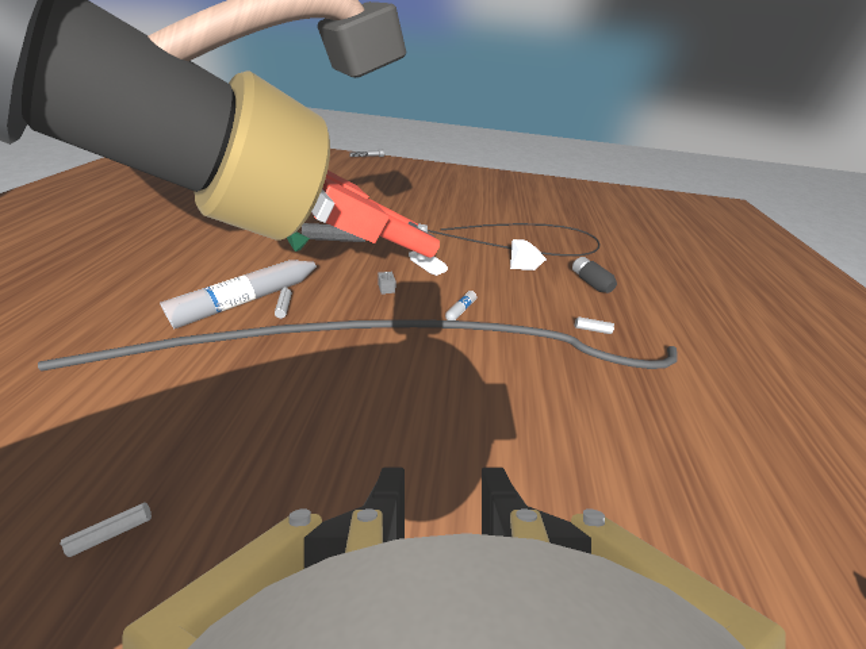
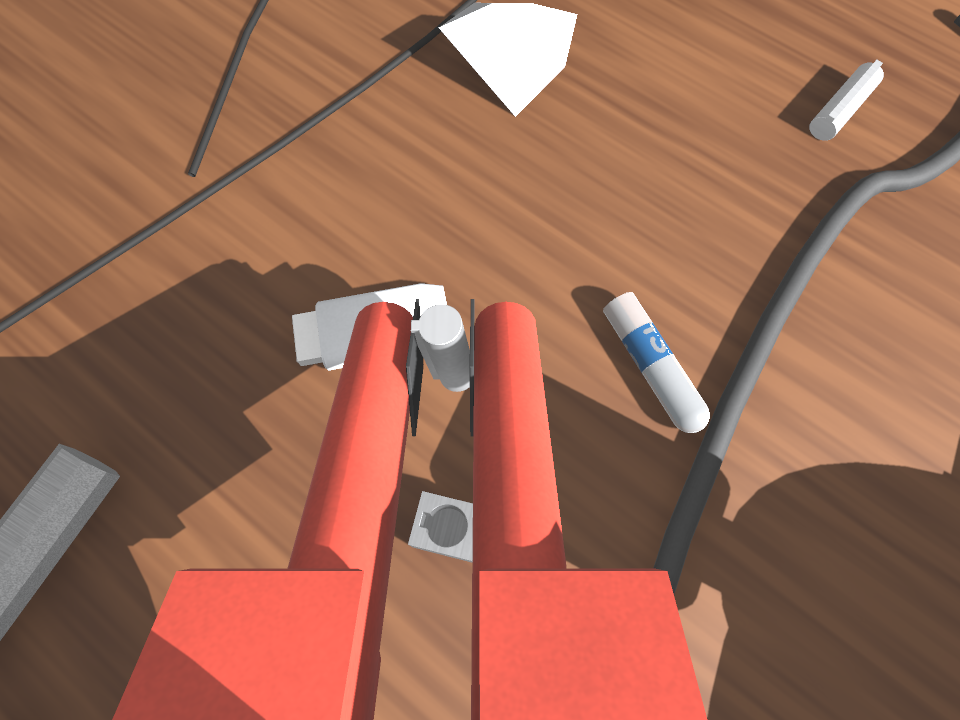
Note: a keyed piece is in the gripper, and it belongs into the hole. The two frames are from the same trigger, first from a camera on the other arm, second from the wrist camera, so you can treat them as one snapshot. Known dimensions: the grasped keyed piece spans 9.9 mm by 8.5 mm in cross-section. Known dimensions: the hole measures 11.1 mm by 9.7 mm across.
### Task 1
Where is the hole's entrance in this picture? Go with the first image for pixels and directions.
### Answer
(386, 276)
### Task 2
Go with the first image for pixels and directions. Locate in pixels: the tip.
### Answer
(421, 257)
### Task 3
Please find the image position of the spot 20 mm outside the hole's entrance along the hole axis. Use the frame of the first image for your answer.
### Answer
(386, 256)
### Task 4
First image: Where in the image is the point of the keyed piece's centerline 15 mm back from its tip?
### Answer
(422, 241)
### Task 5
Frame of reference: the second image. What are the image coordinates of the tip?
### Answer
(457, 374)
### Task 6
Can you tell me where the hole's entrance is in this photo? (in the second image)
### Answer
(446, 525)
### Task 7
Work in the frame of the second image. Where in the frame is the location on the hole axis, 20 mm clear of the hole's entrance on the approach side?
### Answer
(442, 516)
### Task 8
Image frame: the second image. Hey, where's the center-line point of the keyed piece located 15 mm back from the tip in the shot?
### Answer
(449, 351)
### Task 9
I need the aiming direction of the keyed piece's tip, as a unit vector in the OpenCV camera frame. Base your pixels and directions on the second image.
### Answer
[0.09, 0.35, 0.93]
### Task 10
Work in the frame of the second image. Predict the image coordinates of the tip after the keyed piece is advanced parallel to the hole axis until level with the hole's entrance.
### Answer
(459, 391)
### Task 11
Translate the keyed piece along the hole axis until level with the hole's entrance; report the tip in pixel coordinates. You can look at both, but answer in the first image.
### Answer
(420, 270)
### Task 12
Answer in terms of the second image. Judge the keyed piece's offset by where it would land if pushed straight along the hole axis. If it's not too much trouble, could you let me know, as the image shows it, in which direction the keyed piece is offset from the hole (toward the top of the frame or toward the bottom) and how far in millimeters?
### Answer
Toward the top of the frame, 33.2 mm
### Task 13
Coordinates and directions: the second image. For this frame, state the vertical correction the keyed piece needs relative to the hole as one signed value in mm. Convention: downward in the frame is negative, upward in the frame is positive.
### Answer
-33.2 mm
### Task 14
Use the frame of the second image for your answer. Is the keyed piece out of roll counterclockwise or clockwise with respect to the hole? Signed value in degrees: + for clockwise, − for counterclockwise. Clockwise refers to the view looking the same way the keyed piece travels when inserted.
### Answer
-14
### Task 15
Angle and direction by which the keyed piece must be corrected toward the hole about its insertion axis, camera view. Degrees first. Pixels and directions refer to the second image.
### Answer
14° clockwise
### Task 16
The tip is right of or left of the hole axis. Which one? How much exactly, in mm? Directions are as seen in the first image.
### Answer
30.6 mm right
